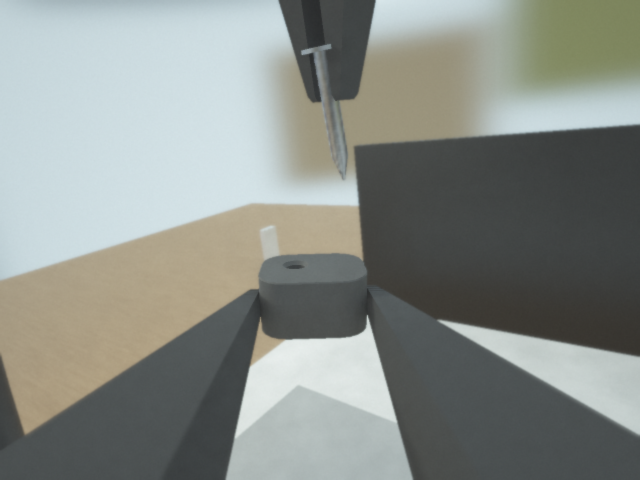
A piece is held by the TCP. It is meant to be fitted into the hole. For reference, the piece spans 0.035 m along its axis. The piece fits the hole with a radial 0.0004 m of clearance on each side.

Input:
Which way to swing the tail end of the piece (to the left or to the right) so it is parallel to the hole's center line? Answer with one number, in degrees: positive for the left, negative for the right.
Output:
-9

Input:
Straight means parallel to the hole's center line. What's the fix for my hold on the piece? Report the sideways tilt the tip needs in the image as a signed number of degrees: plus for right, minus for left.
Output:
-9°

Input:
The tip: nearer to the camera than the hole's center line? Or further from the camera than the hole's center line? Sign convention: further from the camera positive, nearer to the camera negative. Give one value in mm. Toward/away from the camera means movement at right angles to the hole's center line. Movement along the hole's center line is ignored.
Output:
+4.3

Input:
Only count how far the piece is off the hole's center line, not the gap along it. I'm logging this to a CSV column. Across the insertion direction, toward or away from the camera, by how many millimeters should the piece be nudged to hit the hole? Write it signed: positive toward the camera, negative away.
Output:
4.3

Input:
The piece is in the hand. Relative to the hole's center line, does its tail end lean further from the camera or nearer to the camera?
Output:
nearer

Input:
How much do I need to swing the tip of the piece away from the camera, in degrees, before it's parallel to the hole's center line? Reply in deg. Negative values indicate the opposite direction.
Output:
-9

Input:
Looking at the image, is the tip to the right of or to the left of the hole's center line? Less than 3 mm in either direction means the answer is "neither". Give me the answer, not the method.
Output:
right

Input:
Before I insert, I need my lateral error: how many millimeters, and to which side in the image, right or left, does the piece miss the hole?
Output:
14.5 mm, right

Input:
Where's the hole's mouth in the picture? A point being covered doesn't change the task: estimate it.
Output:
(295, 264)

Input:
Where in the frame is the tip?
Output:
(343, 180)

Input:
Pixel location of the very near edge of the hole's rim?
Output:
(295, 267)

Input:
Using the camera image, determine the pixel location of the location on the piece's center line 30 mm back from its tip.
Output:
(325, 68)

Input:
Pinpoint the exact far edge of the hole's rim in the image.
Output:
(296, 261)

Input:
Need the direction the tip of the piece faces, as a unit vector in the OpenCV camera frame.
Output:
[0.19, 0.90, 0.39]

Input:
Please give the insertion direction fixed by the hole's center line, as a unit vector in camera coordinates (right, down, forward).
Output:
[0.03, 0.96, 0.26]

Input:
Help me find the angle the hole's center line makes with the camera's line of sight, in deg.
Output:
71°

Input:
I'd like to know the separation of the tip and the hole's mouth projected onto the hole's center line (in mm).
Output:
23.6 mm

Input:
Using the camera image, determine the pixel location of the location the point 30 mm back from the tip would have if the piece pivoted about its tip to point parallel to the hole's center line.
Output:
(343, 67)

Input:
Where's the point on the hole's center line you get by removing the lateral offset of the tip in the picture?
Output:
(292, 183)

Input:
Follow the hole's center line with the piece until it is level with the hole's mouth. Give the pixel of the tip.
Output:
(344, 258)
